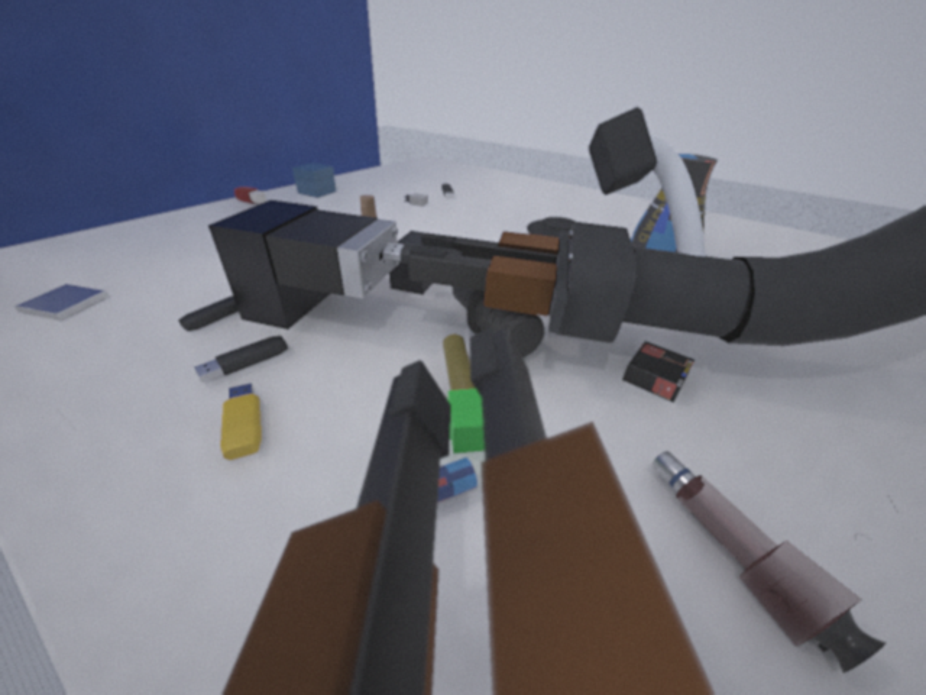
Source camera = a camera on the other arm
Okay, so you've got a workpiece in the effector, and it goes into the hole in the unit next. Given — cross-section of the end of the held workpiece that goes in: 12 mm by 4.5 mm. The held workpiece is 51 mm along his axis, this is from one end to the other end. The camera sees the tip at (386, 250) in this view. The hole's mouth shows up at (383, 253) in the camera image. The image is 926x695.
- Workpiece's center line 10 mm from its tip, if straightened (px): (400, 252)
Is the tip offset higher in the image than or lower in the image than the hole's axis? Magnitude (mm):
2.6 mm higher
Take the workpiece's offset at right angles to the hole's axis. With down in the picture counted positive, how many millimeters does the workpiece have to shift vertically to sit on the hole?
2.6 mm
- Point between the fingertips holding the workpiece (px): (417, 255)
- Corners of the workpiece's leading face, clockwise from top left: (388, 242), (389, 248), (383, 258), (382, 252)
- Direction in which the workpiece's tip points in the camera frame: [-0.97, -0.17, 0.15]
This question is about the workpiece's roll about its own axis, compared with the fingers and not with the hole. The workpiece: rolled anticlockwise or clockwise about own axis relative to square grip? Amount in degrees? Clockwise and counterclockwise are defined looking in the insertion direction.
Hard to tell from this view: probably between 6.0° clockwise and 31.0° anticlockwise. I'd look again from closer, or from another side.
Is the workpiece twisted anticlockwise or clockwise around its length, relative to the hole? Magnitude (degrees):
Hard to tell from this view: somewhere between 13.0° clockwise and 23.0° anticlockwise. I'd look again from closer, or from another side.
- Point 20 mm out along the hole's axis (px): (411, 258)
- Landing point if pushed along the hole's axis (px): (384, 250)
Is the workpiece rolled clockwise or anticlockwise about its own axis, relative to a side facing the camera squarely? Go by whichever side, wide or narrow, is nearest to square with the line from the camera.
Anticlockwise
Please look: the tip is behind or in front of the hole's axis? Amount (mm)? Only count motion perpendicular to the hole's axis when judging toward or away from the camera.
1.2 mm behind
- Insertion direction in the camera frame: [-0.96, -0.19, 0.20]
